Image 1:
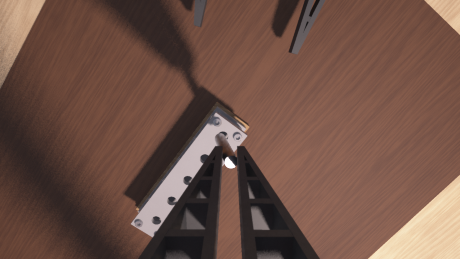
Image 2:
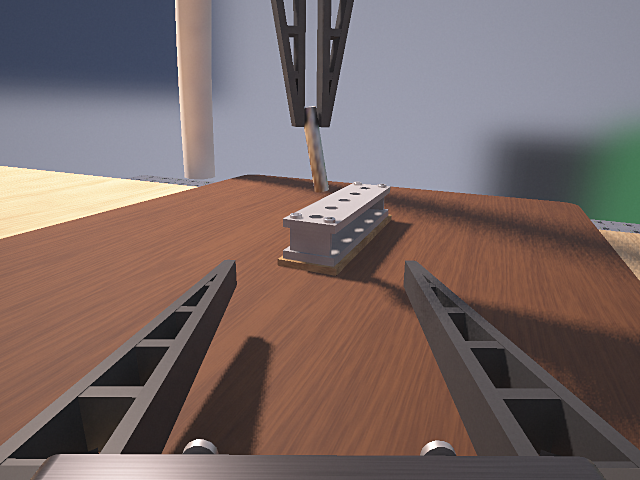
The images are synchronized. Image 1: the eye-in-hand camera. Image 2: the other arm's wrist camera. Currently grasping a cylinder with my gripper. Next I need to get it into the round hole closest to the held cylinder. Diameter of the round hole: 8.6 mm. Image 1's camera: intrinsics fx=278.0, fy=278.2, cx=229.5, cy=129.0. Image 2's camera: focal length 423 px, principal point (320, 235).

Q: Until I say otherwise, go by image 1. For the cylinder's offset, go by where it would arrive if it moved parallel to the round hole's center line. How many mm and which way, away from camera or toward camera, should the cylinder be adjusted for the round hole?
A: 3.7 mm away from the camera.
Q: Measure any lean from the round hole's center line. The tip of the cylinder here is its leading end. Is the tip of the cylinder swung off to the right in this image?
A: No.
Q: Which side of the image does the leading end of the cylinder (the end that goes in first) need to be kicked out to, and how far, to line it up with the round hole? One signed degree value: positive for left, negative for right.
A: -11°
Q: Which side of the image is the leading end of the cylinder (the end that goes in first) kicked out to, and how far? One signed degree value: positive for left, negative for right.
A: 11°
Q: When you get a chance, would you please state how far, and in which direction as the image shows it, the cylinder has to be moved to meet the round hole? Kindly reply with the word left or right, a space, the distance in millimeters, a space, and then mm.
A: right 2.1 mm
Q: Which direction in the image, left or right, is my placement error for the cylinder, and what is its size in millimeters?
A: Left, 2.1 mm
